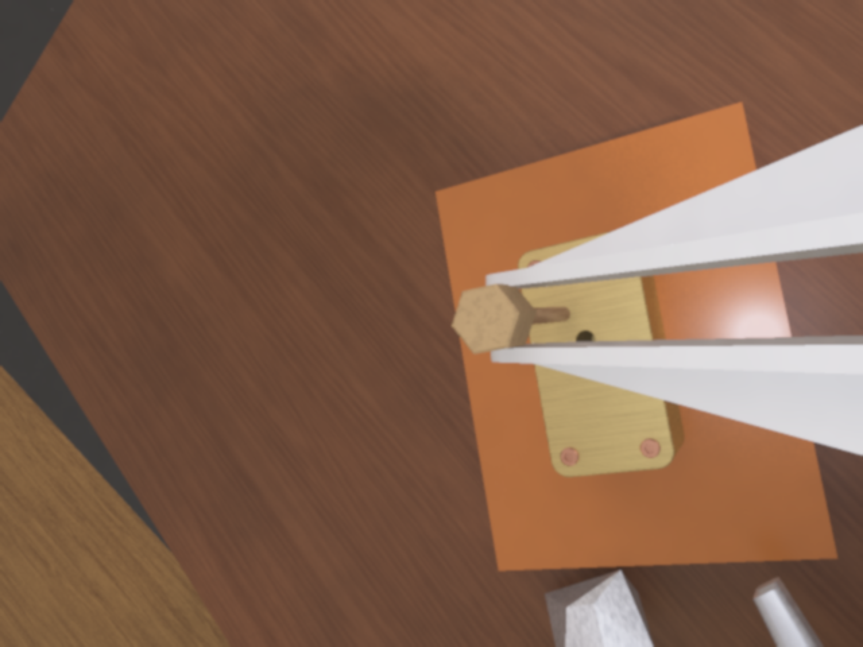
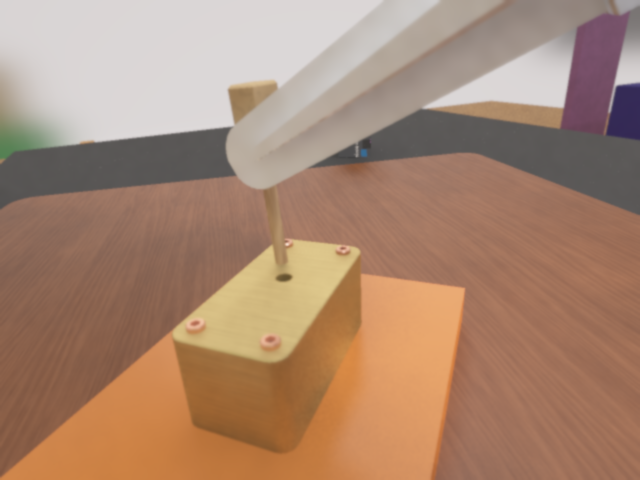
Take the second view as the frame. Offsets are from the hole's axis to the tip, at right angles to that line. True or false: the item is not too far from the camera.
False
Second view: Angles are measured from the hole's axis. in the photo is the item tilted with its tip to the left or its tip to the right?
right
